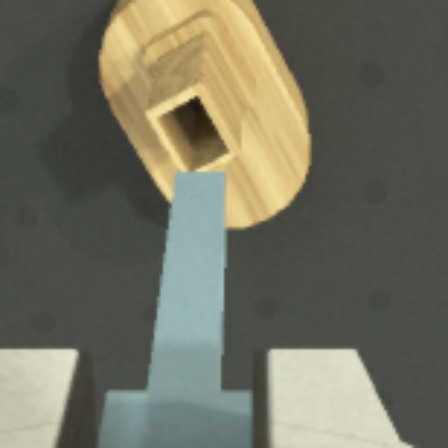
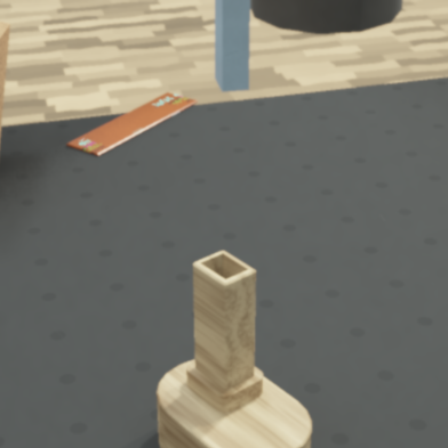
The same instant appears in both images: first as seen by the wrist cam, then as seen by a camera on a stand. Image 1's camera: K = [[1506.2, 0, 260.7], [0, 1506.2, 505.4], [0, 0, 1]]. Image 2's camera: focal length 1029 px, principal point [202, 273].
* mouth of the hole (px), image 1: [193, 135]
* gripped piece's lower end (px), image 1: [200, 206]
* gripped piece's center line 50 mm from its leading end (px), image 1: [184, 411]
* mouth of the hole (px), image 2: [224, 266]
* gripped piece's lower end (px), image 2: [231, 83]
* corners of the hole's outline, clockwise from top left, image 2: [199, 262], [222, 253], [248, 269], [225, 279]
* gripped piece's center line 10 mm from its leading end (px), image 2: [231, 34]
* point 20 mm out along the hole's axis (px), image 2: [223, 182]
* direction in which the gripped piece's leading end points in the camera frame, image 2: [0.01, 0.86, 0.52]
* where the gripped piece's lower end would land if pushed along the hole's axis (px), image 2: [231, 254]
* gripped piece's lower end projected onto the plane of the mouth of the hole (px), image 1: [211, 102]
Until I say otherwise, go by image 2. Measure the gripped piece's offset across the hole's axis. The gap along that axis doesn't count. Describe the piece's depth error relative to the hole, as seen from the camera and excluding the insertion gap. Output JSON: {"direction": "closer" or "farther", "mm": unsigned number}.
{"direction": "farther", "mm": 4.8}
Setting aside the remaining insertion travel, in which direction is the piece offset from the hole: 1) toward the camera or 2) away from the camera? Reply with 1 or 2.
2
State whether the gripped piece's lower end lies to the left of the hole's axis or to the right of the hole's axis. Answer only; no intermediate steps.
right
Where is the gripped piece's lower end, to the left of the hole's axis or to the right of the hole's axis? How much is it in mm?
right, 1.5 mm
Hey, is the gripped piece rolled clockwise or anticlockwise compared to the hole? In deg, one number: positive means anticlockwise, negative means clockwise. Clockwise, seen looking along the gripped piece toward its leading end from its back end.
-29
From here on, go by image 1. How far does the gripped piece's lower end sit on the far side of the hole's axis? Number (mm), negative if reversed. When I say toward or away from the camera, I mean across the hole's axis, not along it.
-4.7
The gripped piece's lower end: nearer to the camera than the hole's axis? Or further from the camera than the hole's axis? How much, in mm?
nearer, 4.7 mm
